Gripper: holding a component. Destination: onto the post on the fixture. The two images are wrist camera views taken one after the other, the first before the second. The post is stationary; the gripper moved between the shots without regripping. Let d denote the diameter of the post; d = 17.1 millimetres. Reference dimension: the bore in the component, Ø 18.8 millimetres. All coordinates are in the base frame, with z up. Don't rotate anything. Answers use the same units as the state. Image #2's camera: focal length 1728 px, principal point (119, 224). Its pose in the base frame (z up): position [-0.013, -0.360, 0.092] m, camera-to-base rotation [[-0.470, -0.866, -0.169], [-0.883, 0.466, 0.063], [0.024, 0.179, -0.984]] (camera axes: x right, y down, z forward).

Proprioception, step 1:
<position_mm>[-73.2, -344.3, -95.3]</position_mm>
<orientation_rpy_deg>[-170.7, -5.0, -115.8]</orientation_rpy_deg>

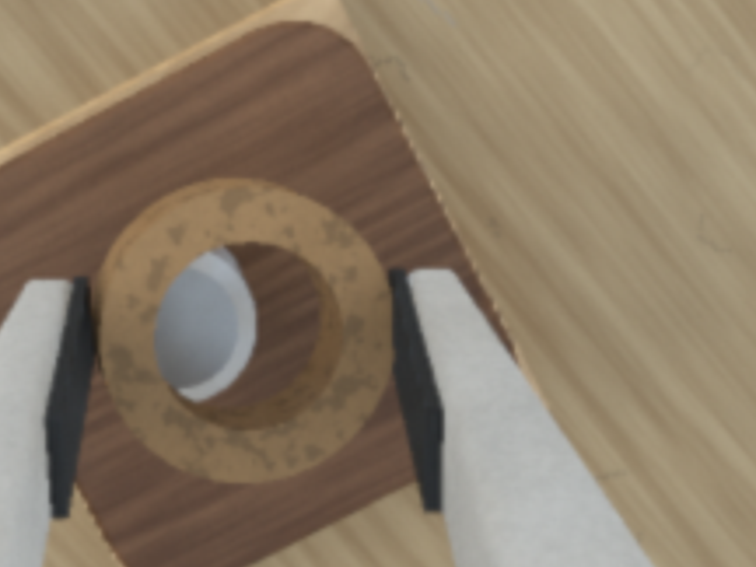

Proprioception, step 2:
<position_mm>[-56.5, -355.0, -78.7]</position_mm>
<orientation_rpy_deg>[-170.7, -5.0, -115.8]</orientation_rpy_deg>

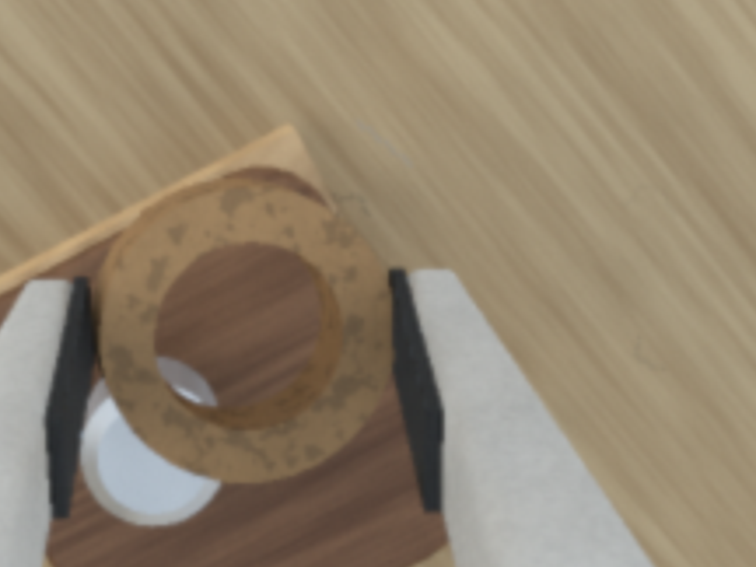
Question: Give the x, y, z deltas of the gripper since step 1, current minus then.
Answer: [16.7, -10.7, 16.6]
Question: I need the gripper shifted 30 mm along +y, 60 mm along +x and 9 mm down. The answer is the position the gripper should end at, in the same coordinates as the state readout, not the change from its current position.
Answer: [3.5, -325.0, -87.7]
